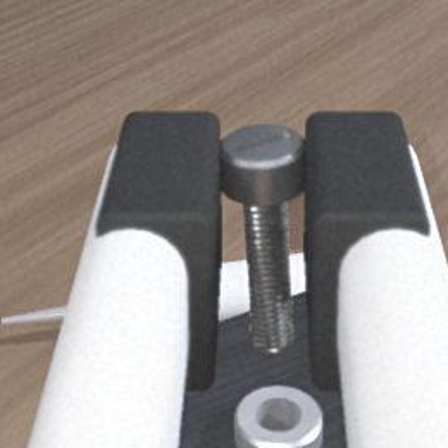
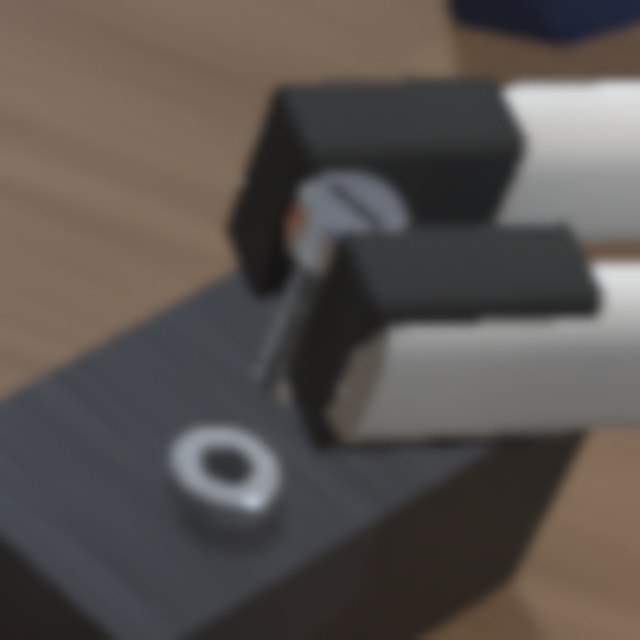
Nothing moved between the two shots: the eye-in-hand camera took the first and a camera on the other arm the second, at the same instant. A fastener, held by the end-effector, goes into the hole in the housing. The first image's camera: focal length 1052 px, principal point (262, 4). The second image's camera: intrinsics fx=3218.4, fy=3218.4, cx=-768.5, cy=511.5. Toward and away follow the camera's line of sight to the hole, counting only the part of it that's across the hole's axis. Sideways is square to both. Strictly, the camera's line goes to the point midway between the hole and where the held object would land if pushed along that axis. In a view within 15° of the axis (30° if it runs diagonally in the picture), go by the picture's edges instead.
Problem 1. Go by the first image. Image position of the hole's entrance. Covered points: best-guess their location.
(278, 414)

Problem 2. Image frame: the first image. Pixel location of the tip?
(272, 339)

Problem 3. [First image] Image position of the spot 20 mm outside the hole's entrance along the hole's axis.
(279, 274)

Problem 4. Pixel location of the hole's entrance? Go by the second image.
(226, 464)

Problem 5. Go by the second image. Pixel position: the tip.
(276, 386)

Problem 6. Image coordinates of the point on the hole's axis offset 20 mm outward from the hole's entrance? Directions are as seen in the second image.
(279, 325)

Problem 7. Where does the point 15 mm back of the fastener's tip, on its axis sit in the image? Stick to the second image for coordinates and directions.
(320, 283)

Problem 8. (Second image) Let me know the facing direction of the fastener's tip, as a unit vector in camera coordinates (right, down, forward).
[-0.03, 0.62, 0.79]

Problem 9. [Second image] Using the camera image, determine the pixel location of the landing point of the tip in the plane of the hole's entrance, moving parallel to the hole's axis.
(243, 469)

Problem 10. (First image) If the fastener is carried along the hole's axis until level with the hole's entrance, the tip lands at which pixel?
(272, 423)

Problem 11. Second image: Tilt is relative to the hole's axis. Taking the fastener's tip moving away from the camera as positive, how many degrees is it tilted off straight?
2°

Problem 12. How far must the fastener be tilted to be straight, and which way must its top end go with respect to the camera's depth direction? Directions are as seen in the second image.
2 degrees, top end away from the camera

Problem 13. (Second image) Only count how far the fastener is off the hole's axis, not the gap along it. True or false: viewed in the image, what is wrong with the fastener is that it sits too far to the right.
True

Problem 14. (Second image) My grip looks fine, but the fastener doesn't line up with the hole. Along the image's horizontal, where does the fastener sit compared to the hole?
To the right of it.
